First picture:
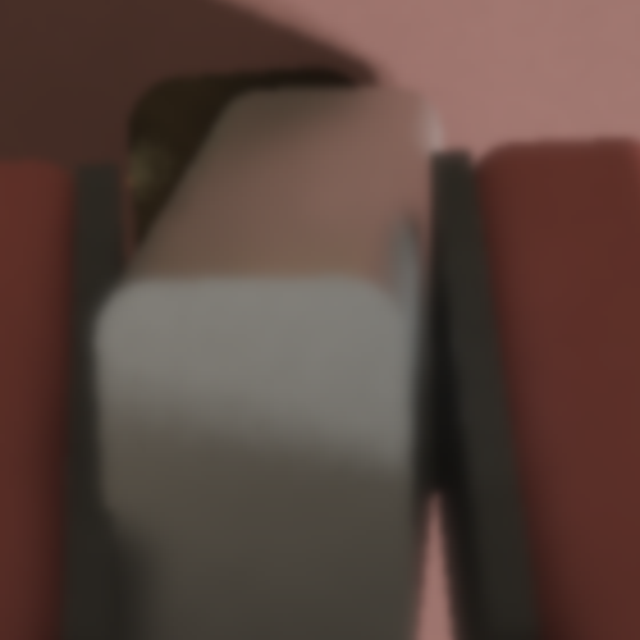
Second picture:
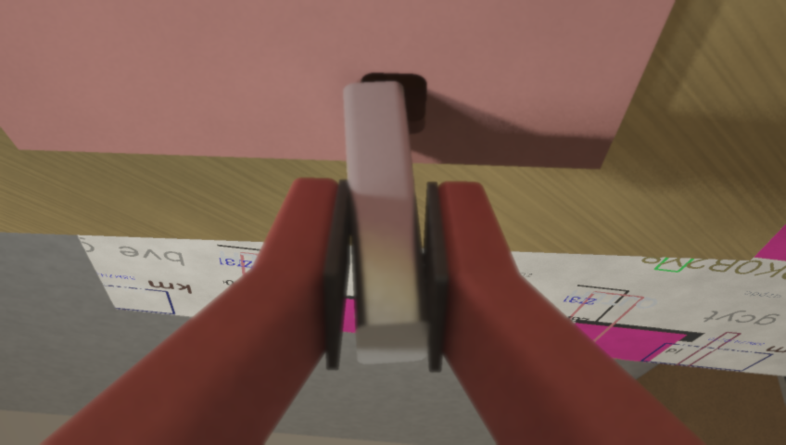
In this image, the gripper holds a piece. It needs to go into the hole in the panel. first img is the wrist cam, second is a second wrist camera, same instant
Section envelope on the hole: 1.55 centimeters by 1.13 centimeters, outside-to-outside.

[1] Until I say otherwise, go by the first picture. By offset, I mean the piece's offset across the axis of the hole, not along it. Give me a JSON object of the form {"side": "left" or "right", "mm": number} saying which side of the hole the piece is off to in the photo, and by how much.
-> {"side": "right", "mm": 3}
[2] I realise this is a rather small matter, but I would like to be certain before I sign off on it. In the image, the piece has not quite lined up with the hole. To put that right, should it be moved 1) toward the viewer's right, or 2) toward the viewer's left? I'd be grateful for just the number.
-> 2
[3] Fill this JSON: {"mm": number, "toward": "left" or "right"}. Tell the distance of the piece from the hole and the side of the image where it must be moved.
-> {"mm": 3, "toward": "left"}
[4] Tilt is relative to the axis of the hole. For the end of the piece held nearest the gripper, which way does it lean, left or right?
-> left
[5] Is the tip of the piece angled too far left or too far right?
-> Too far right
